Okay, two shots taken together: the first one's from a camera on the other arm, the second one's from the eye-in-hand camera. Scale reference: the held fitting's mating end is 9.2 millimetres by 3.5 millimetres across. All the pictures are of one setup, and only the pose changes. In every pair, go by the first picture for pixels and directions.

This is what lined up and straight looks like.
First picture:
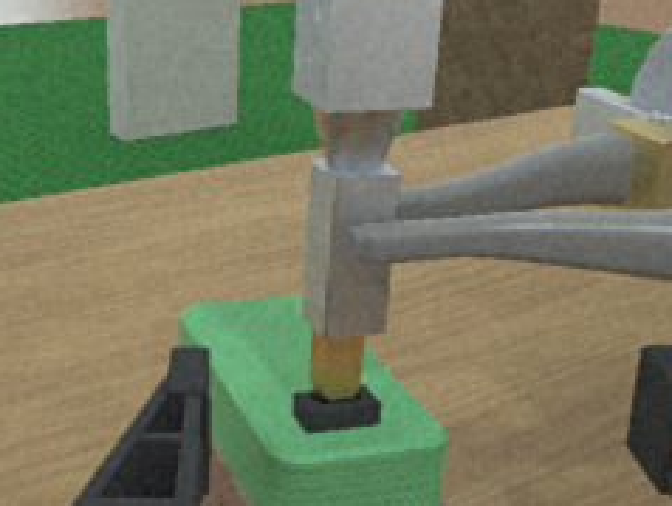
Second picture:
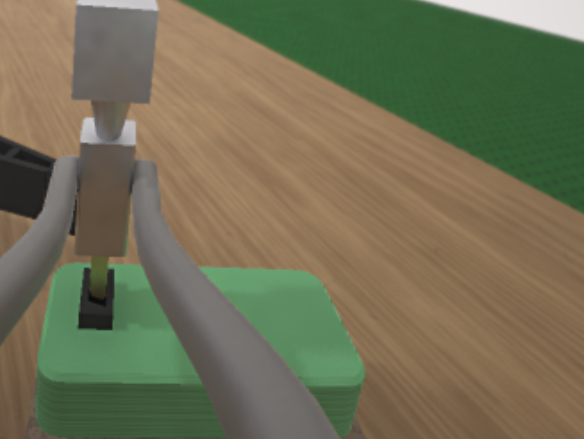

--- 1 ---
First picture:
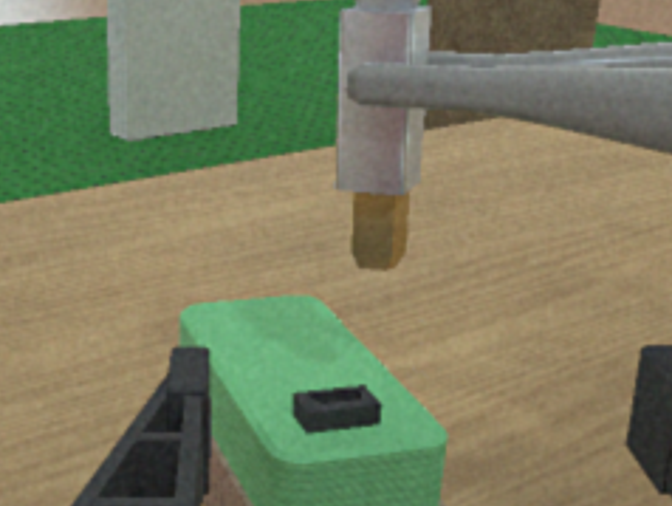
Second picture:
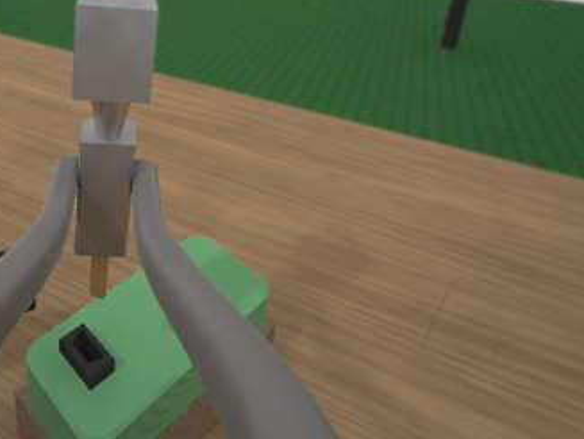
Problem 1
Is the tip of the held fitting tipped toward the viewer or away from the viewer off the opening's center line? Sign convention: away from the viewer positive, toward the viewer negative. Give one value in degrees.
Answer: -3.4

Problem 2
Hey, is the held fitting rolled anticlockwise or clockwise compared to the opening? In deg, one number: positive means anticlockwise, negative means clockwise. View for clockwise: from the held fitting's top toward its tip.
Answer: -39.8

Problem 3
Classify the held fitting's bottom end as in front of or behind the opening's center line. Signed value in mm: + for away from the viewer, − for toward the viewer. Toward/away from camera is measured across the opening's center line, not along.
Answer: 2

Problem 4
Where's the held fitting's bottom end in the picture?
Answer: x=374, y=267

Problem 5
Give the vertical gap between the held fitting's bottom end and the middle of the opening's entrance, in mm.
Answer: 22 mm

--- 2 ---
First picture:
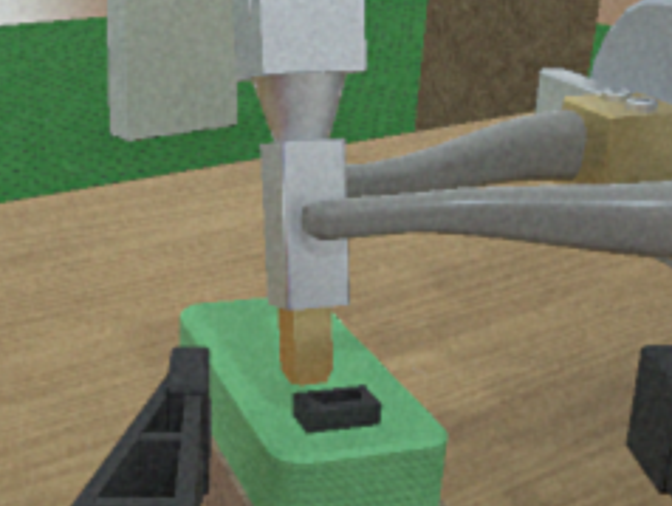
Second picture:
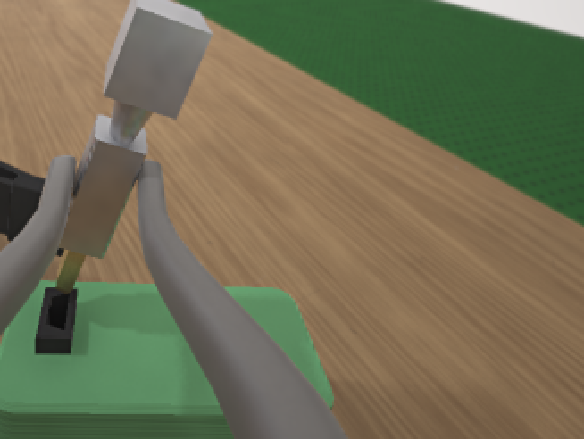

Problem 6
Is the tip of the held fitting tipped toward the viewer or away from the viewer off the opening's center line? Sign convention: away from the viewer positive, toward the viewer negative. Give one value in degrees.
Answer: -14.6

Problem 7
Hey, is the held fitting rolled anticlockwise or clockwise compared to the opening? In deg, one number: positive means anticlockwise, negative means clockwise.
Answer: 0.0

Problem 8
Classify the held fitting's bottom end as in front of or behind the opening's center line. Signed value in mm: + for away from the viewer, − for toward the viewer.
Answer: -2

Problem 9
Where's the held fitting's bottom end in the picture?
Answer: x=311, y=382

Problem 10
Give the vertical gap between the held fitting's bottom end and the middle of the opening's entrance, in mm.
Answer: 3 mm

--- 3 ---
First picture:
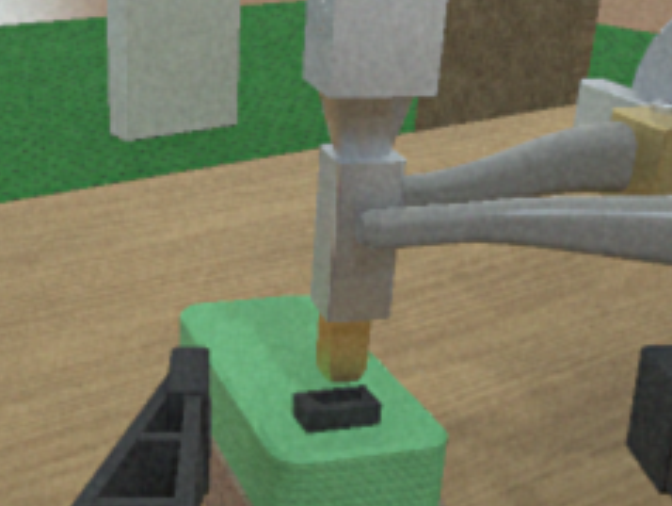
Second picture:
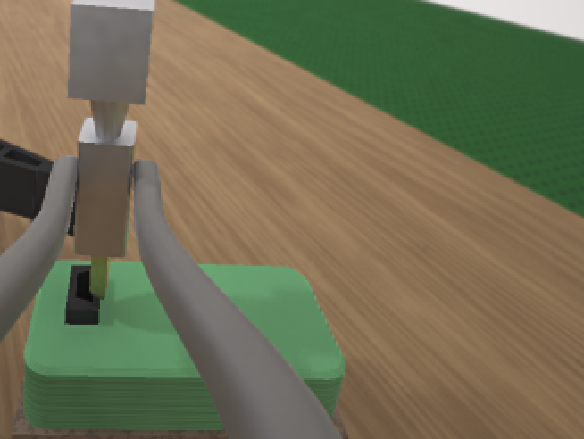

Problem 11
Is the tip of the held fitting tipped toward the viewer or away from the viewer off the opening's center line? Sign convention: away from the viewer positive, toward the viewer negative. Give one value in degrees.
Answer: 0.4

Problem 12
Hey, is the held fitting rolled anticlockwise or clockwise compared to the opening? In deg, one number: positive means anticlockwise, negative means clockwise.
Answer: -4.6

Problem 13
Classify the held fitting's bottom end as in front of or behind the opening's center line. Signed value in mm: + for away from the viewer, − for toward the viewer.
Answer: 4

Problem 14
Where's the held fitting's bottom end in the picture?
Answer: x=343, y=379

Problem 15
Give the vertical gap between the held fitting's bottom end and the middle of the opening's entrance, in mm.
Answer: 1 mm
